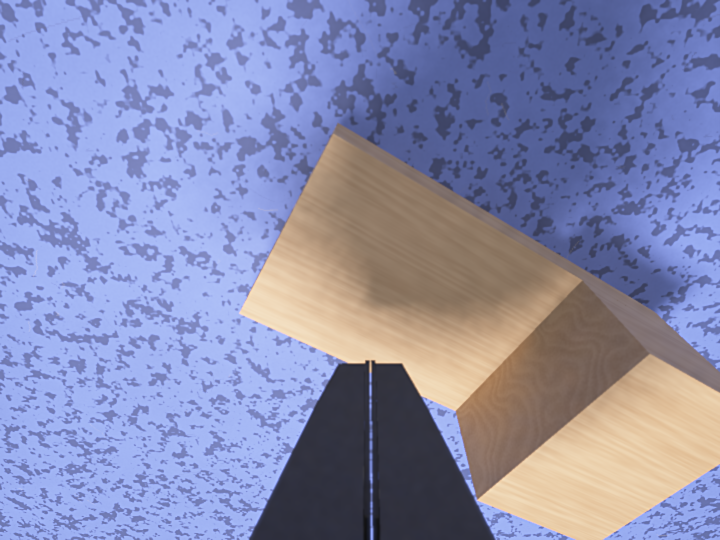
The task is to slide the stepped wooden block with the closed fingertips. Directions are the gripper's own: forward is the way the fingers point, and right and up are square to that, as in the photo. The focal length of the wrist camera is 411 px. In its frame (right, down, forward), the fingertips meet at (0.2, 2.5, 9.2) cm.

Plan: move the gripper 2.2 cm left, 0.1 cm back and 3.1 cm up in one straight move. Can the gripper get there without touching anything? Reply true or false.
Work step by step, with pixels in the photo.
Path of the gripper's tip: (370, 380) to (253, 261)
Height above the table: 4.0 cm to 4.2 cm
Nothing is in the way.
Answer: true

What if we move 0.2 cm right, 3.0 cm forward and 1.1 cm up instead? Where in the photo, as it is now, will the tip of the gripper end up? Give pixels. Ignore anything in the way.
(377, 272)

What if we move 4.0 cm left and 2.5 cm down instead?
(215, 454)
